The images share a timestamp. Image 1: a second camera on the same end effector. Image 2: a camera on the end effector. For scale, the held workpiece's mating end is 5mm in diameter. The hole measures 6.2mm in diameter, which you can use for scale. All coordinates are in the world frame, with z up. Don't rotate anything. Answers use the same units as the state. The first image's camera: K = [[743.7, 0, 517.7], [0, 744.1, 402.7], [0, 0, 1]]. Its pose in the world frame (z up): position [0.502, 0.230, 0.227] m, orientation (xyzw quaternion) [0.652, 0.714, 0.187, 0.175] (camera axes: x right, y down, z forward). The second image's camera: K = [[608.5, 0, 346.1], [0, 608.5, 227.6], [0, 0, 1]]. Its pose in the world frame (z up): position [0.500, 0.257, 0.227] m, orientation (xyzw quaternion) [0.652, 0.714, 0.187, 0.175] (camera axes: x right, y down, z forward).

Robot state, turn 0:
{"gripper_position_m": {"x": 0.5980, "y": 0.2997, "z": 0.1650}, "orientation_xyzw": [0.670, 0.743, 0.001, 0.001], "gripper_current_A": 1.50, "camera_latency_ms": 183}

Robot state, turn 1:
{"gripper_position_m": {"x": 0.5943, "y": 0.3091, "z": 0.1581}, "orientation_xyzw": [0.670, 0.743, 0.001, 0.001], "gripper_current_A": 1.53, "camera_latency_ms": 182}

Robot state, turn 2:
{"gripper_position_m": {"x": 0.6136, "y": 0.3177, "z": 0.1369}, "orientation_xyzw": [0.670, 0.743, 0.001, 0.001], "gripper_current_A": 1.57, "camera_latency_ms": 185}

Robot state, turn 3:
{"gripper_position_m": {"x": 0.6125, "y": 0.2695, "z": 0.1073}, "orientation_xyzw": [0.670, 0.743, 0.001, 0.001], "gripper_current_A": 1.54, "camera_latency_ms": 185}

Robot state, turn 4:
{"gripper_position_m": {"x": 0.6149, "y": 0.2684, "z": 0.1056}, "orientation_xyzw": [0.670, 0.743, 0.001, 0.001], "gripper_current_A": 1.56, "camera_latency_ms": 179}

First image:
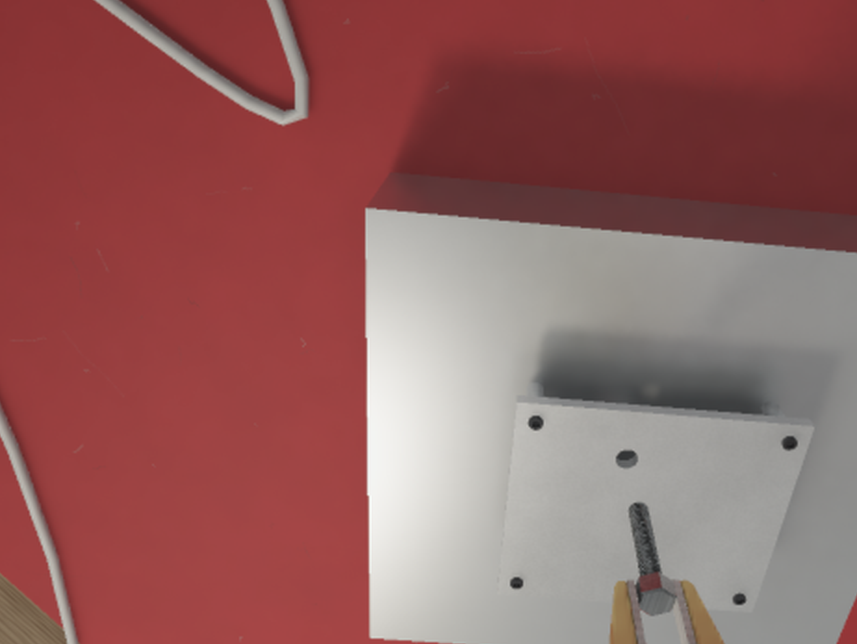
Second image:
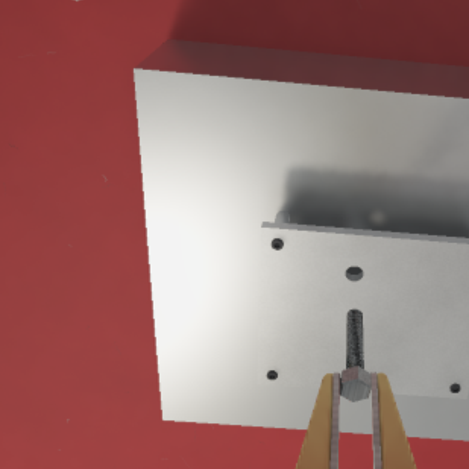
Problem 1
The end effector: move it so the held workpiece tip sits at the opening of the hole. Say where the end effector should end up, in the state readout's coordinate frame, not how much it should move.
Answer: {"x": 0.6154, "y": 0.2685, "z": 0.0830}

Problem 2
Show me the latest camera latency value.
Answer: 179 ms

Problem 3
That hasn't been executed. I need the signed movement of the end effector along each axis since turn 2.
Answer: {"x": 0.0013, "y": -0.0493, "z": -0.0313}

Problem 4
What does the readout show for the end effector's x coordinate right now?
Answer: 0.6149

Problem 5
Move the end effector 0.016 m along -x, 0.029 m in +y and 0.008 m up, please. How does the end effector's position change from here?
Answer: {"x": -0.0160, "y": 0.0290, "z": 0.0080}
